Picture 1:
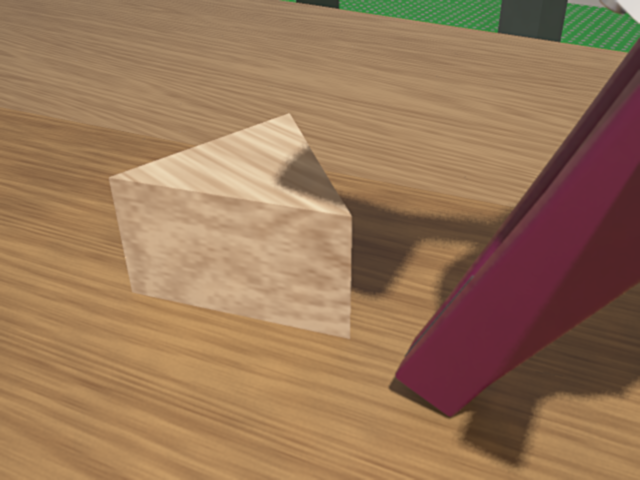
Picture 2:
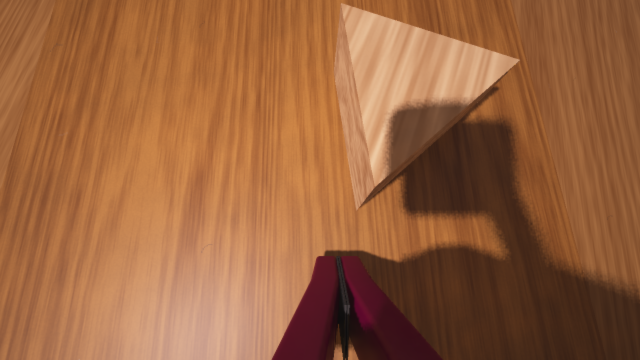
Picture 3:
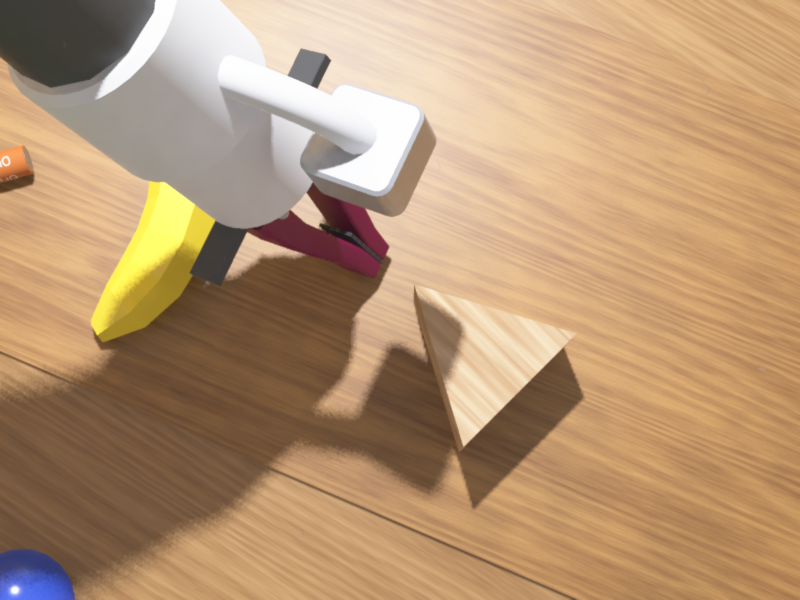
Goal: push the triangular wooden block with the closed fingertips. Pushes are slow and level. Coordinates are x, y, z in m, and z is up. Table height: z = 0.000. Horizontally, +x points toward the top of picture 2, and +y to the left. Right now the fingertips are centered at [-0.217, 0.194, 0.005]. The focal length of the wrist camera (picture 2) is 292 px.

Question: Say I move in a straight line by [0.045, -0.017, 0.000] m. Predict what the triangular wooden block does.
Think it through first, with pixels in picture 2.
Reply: The push goes from [337, 277] to [372, 173].
In picture 2, it goes mostly up.
The center of mass is at [396, 107]. Projected to the push's height, it's at [387, 124].
The push's line passes through the center of mass.
Pushing up, through the center of mass, slides it with almost no turn.
Answer: It slides along with almost no turn.

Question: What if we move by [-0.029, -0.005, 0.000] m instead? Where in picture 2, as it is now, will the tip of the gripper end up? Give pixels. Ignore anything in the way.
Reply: [350, 356]

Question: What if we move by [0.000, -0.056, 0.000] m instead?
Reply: [470, 277]

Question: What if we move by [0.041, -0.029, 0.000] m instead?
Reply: [400, 183]
